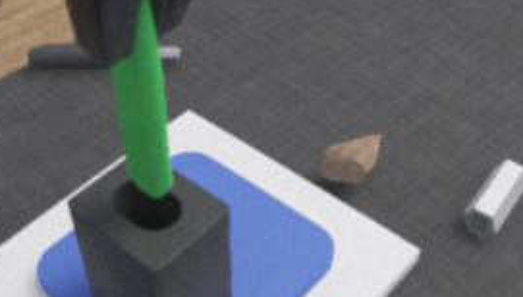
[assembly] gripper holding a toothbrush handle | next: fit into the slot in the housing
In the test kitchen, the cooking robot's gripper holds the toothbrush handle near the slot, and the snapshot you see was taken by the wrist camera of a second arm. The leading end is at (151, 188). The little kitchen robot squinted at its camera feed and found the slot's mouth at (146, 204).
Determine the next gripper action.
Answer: It's lined up and straight, so push it straight in.
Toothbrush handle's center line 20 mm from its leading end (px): (143, 124)
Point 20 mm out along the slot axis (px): (138, 143)
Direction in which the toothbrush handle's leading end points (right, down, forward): [0.01, 0.67, 0.74]
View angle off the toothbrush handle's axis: 43.9°
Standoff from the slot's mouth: 6 mm
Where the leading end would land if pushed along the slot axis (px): (153, 205)
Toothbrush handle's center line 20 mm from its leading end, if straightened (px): (142, 124)
